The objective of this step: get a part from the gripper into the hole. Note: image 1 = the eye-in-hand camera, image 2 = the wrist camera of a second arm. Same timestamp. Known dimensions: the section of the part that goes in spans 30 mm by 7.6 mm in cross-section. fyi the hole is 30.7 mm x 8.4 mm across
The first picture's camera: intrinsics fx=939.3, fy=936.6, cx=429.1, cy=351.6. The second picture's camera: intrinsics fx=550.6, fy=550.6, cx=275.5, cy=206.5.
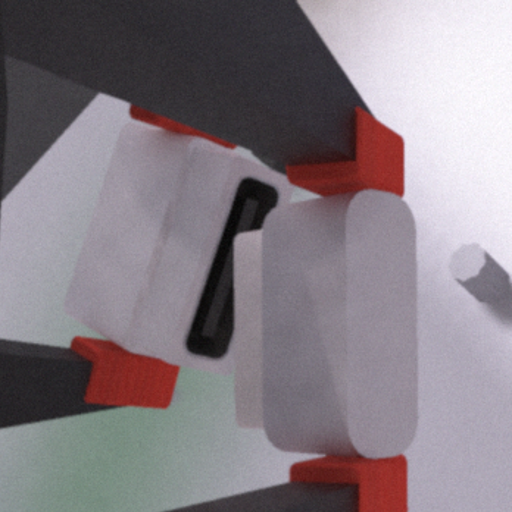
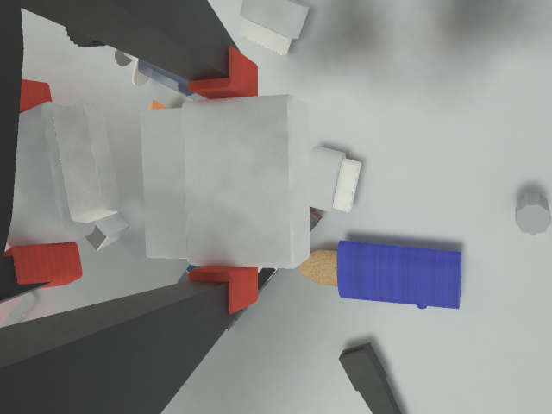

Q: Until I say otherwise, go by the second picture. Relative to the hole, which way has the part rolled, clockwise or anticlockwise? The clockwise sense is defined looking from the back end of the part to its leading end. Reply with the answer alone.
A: Anticlockwise
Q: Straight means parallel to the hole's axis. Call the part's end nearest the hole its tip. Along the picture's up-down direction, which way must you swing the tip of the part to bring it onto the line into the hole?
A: Downward
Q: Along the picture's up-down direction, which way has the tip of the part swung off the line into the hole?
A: Upward
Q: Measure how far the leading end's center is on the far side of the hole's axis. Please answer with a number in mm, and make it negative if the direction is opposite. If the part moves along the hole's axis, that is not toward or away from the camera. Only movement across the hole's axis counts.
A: -2
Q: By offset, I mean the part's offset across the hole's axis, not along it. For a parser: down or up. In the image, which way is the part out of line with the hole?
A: up
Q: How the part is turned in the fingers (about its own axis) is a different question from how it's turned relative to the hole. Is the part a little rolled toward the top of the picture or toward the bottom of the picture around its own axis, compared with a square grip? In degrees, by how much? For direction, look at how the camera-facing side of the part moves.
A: 0°
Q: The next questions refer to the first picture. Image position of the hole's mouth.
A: (232, 269)
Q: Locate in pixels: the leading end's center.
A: (253, 330)
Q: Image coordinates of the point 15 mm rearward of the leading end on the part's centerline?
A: (318, 327)
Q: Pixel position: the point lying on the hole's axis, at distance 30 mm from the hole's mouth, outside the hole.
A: (344, 312)
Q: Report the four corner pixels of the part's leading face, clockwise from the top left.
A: (232, 232), (272, 237), (274, 426), (234, 428)
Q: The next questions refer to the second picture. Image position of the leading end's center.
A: (102, 154)
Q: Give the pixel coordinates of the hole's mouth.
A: (157, 183)
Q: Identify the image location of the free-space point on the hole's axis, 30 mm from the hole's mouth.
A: (56, 185)
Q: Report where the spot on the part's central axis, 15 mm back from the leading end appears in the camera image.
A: (56, 173)
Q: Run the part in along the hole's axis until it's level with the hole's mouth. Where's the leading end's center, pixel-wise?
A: (151, 152)
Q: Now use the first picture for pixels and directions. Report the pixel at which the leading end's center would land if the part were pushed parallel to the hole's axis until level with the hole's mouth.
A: (207, 309)
